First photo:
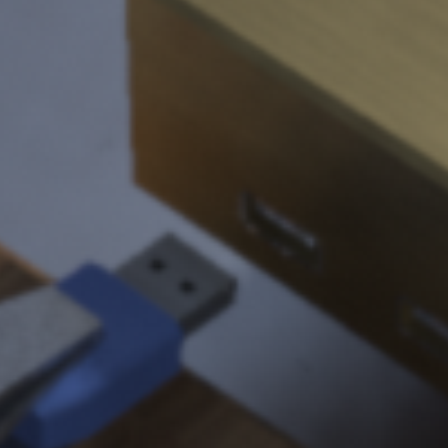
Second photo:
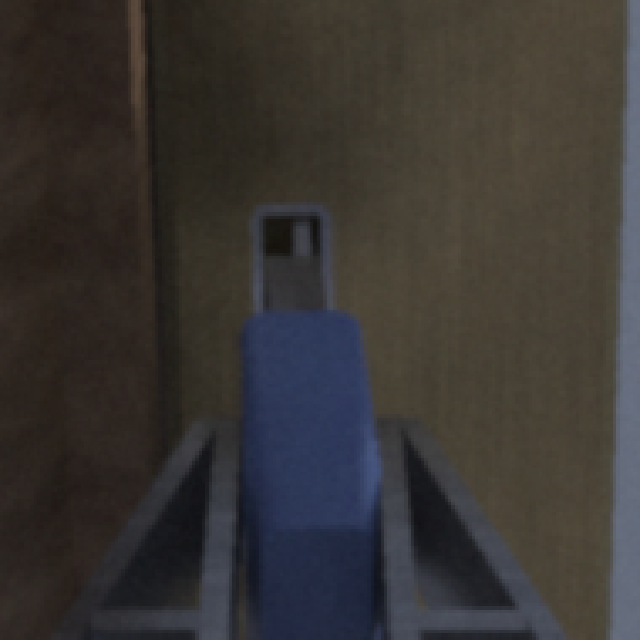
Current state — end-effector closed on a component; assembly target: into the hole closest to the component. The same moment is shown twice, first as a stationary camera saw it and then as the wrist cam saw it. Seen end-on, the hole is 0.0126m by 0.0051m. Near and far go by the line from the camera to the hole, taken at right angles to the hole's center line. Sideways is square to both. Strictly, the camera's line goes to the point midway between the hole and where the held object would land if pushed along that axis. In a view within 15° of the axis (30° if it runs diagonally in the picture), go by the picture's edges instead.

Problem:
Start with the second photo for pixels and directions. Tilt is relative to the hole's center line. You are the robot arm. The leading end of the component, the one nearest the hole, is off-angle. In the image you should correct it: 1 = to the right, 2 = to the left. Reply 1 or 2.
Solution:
1
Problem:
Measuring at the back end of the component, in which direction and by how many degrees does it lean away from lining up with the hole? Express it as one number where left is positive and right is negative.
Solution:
-2.8°
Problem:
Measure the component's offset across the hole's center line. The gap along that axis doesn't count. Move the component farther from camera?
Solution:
Yes
